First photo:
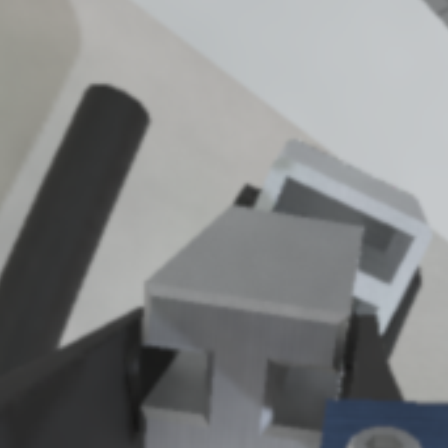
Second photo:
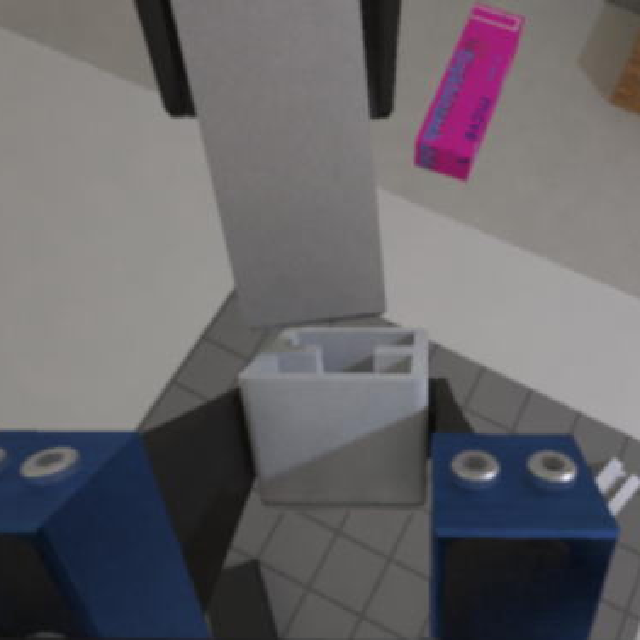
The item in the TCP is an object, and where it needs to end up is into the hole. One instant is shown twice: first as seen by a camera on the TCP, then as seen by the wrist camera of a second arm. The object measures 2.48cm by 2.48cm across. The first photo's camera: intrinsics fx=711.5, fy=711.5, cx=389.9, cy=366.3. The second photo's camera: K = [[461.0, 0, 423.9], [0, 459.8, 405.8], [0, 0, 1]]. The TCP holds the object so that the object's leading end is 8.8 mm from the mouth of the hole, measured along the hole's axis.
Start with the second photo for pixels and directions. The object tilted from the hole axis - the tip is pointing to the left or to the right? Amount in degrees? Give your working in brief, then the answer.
Tip at (314, 310)
30 mm back along its center line: (287, 139)
If it were straight, that would be at (297, 138)
The difference has a component of 9.9 px to the left
At about 5.96 px/mm, that's 9.9 / 5.96 = 1.7 mm
Its back end leans asin(1.7 / 30) = 3° that way, so its tip points to the right
So: right, 3°

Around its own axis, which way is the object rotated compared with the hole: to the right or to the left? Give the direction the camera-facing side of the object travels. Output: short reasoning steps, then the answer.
Across its tip, its midline runs from (255, 317) to (369, 304)
Matched to the hole, that would run from (258, 313) to (370, 307)
So it's rolled about 17° to the right
So: right

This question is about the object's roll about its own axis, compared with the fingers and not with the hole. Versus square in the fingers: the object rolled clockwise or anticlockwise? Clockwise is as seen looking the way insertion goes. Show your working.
Across its tip, its midline runs from (255, 317) to (369, 304)
Square in the fingers, that would run from (255, 318) to (368, 302)
So it's rolled about 7° clockwise
So: clockwise
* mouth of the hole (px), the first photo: (323, 268)
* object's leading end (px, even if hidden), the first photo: (291, 278)
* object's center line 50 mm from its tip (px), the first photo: (241, 386)
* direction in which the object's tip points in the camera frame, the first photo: [0.00, -0.39, 0.92]
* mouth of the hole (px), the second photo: (346, 349)
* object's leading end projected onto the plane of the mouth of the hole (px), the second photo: (318, 352)
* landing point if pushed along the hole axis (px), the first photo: (294, 265)
